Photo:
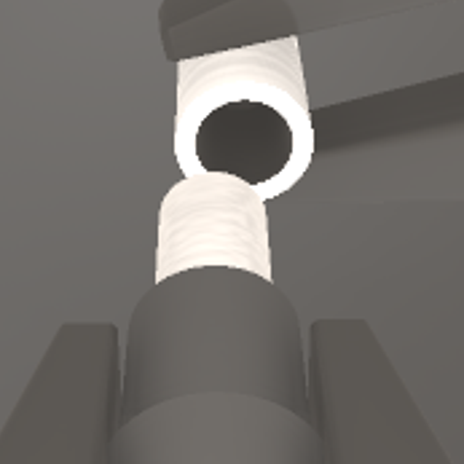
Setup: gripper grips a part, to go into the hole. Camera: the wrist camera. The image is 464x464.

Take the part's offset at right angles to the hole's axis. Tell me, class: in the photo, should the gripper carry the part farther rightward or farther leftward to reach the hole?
It should carry it farther rightward.
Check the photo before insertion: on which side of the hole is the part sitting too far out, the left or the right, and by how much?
The left, 3.1 mm
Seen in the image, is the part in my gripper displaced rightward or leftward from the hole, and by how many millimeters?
Leftward, 3.1 mm
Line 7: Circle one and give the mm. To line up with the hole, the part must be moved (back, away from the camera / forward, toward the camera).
Back, away from the camera, 3.2 mm
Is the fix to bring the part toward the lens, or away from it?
Away from the lens, 3.2 mm.
